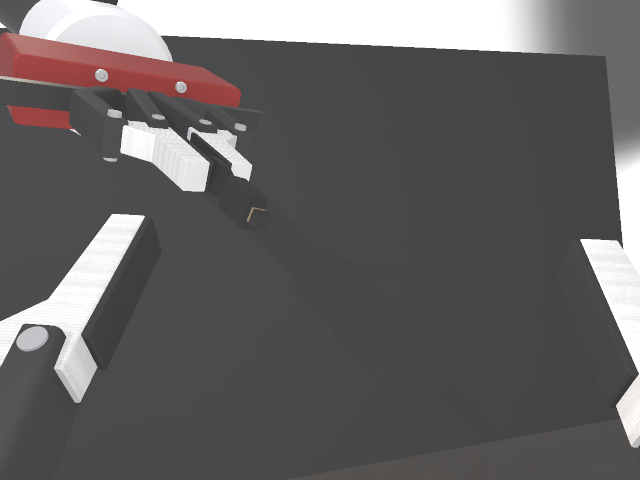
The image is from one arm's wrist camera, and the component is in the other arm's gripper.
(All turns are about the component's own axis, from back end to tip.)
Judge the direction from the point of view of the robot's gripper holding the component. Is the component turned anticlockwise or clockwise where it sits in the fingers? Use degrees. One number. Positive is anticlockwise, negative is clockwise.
11

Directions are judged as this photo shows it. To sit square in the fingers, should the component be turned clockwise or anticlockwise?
Anticlockwise
